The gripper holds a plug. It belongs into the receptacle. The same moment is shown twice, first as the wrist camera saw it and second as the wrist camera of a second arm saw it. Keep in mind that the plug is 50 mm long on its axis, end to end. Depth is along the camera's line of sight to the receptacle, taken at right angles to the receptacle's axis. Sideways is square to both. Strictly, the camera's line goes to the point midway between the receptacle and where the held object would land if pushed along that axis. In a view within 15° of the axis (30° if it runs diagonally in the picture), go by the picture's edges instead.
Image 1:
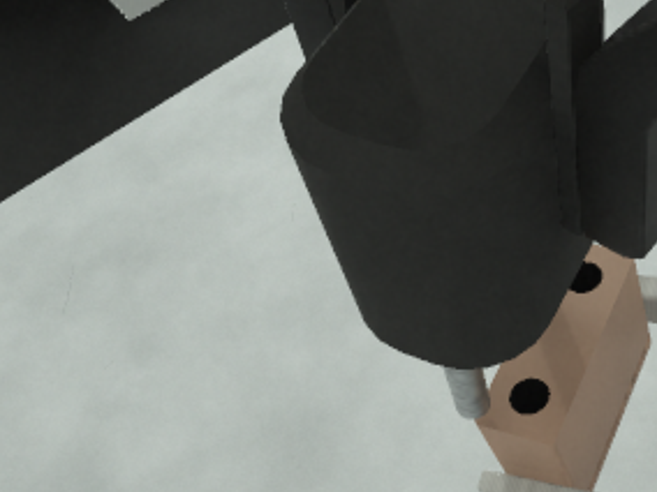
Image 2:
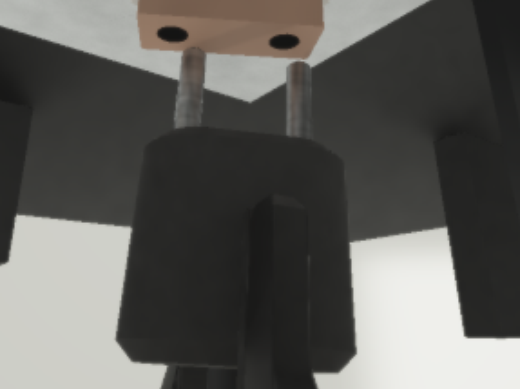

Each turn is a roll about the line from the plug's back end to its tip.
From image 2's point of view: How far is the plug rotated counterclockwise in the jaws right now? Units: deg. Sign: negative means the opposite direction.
12
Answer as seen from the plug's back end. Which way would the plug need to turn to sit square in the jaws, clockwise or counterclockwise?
clockwise
